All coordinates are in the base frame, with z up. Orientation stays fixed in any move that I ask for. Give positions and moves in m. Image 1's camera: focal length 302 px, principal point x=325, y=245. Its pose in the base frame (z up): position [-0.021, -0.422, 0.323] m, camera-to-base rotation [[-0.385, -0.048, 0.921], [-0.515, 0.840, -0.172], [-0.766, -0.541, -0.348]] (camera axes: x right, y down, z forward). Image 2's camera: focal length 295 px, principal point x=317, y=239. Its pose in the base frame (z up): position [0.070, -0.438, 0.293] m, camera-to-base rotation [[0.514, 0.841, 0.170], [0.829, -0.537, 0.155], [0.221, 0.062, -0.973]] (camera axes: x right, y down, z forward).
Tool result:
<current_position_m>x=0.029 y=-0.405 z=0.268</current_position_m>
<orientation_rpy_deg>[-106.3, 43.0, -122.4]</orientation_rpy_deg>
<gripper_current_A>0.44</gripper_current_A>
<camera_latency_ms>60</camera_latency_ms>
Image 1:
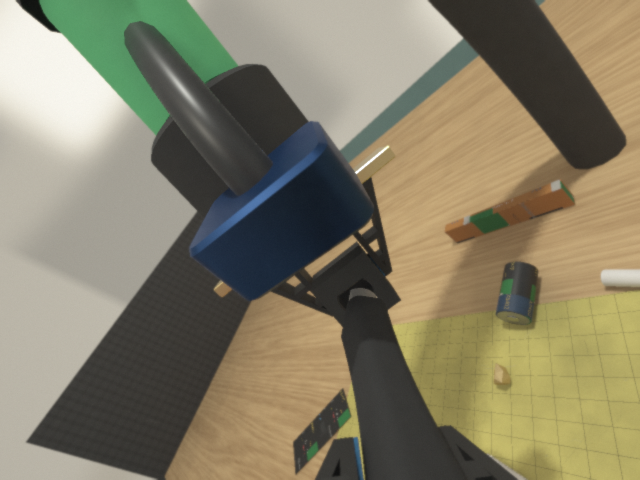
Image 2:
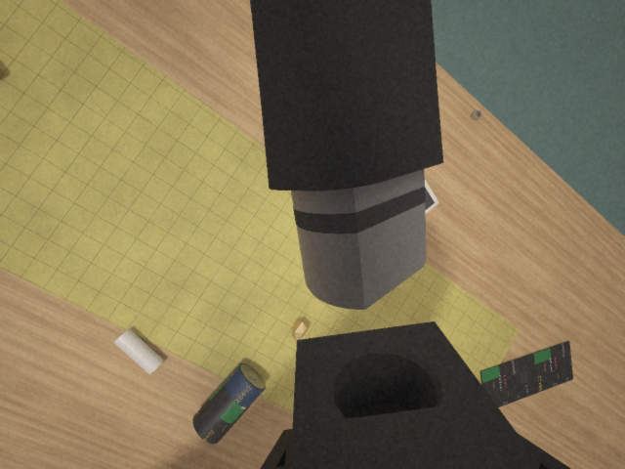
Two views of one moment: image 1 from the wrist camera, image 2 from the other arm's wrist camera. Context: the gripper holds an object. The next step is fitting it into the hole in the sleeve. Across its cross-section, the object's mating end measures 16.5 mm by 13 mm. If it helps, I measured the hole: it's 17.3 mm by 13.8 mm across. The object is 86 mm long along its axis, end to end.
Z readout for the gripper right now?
0.268
